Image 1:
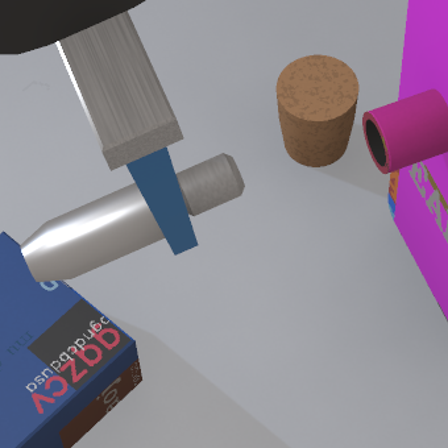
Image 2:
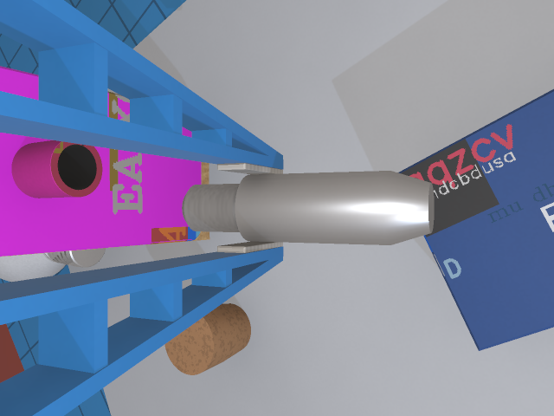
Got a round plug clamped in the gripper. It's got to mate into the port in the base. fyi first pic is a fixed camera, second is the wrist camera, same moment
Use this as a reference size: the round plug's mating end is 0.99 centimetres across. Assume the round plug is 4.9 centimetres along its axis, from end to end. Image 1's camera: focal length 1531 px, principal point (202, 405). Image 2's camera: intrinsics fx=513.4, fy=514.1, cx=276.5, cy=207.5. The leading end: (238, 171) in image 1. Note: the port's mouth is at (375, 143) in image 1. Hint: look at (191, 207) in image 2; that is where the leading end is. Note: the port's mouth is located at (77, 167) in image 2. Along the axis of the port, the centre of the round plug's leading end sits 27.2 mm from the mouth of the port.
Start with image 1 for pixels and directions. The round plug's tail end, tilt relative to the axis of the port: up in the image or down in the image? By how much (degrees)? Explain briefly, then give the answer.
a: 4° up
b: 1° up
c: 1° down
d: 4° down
Leading end at (238, 171)
30 mm back along its center line: (109, 228)
If it were straight, that would be at (106, 217)
The difference has a component of 10.7 px down in the image
At about 4.75 px/mm, that's 10.7 / 4.75 = 2.3 mm
Its tail end leans asin(2.3 / 30) = 4° that way, so its leading end points up in the image
=> d
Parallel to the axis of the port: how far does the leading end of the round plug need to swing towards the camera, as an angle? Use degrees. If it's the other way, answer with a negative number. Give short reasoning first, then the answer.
If it were straight, the round plug would be seen about 79° from end-on
It's seen about 87° from end-on
Its tail end leans 87 - 79 = 8° away from the camera, so its leading end points towards the camera
=> -8
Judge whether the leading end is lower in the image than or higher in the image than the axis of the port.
Higher
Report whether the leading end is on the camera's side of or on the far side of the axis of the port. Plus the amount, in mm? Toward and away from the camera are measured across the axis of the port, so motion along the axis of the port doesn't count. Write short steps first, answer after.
Image 1: leading end at (238, 171), port at (375, 143)
Image 2: leading end at (191, 207), port at (77, 167)
Let g be the gap along the axis, d the offset away from image 1's camera, and s the offset downward in image 1
s ≈ -3.9 mm
In image 1 it looks 29.3 mm out along the axis: 0.96 g + 0.28 d = 29.3
In image 2 it looks 10.5 mm across the axis (down is positive): 0.66 d - 0.76 s = 10.5
Solving: g = 27.2 mm, d = 11.4 mm
=> Far side, 11.4 mm
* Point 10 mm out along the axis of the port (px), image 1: (331, 158)
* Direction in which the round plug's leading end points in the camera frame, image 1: [0.92, -0.40, -0.03]
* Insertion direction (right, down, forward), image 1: [0.93, -0.34, 0.12]
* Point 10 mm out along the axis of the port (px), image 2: (107, 164)
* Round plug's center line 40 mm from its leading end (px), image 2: (380, 207)
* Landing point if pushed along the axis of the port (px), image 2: (105, 209)
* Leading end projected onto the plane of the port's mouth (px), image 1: (355, 130)
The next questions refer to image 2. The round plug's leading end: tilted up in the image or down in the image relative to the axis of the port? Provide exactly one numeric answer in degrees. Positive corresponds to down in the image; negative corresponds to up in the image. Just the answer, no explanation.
-1
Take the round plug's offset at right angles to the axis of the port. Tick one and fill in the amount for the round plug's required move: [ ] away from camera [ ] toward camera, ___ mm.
Toward camera, 6.8 mm
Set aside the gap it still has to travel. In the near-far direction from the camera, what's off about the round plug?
It's too far from the camera.
